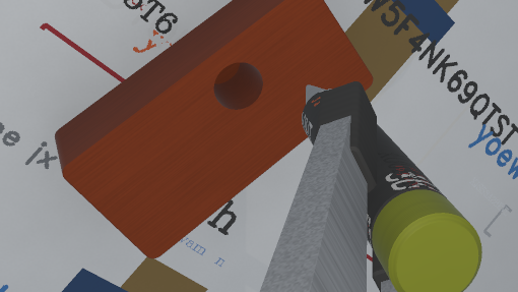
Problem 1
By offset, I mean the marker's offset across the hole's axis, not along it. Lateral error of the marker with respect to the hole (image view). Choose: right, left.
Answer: Right

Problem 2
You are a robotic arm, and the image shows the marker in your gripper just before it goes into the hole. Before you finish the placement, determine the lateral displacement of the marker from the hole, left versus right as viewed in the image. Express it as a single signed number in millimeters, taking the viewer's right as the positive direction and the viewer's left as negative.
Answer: +16 mm

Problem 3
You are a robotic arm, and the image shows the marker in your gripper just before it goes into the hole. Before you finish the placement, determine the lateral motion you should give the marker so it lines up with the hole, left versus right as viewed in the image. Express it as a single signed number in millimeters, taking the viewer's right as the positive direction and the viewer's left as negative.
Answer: -16 mm

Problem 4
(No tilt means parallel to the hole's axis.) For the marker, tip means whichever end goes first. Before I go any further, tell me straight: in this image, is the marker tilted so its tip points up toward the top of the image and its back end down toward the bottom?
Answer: No

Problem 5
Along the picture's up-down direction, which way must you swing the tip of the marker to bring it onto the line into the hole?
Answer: Upward

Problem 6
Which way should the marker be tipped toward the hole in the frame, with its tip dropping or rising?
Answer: rising

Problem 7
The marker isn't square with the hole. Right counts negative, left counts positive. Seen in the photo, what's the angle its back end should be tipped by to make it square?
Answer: -11.5°

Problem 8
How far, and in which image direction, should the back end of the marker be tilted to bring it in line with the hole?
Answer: 11.5° to the right

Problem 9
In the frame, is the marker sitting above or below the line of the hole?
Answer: Above

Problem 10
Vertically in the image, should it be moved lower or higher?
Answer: Lower
